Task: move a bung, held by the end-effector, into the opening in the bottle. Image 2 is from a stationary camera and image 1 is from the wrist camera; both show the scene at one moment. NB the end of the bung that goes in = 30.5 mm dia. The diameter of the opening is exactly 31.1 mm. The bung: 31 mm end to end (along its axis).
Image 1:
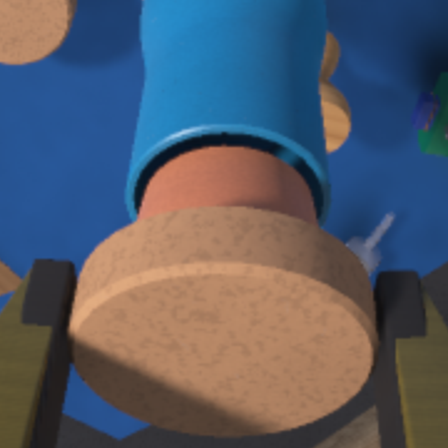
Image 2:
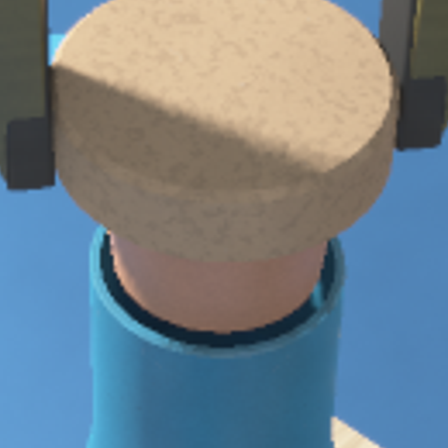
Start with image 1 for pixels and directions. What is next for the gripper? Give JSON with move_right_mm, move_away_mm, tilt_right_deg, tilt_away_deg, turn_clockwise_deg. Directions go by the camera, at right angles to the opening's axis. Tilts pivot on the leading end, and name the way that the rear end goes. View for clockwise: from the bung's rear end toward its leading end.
{"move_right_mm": 0.0, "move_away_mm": -0.1, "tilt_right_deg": 0, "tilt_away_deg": 0, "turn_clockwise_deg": 0}
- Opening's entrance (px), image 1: (228, 204)
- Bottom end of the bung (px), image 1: (228, 209)
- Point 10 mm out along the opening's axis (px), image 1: (226, 250)
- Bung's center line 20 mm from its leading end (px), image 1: (224, 306)
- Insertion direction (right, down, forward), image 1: [0.05, -0.54, 0.84]
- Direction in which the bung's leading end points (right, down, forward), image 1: [0.05, -0.54, 0.84]
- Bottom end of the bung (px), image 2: (217, 253)
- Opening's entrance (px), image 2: (216, 258)
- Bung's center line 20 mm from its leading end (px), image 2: (220, 140)
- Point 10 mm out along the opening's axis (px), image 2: (218, 203)
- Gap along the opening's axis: 1.0 mm
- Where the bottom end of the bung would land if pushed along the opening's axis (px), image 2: (217, 258)
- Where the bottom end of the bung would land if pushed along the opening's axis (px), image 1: (228, 205)

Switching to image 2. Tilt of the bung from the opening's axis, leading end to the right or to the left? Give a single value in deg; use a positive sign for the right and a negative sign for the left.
0
